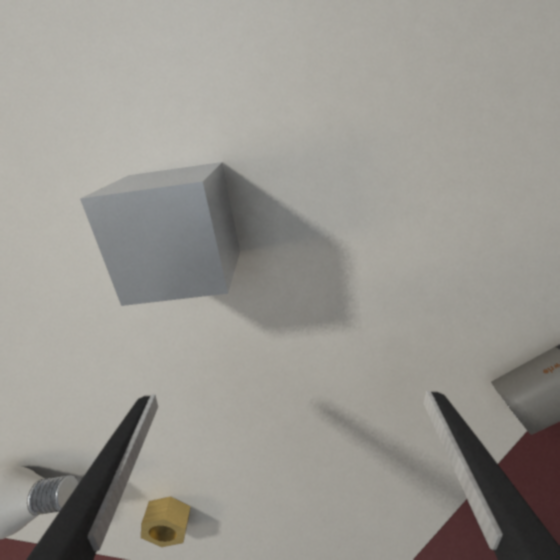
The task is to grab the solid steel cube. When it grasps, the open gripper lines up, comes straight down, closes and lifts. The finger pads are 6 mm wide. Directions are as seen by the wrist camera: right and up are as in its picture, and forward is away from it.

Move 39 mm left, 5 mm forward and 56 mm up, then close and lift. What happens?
It's held firmly, and lifts cleanly.

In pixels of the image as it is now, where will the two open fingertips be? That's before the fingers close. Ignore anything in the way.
(51, 235) and (305, 229)

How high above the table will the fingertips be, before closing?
18 mm

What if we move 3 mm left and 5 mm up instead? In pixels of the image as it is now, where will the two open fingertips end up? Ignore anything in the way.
(149, 384) and (416, 380)

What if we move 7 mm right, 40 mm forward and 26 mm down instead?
(203, 428) and (403, 426)

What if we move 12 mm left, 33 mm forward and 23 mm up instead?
(156, 319) and (365, 316)

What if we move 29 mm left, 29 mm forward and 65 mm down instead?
(111, 532) and (325, 531)

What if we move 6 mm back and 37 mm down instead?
(151, 521) and (431, 520)

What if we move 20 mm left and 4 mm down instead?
(96, 413) and (362, 410)

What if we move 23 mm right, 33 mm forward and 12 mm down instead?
(238, 403) and (448, 400)
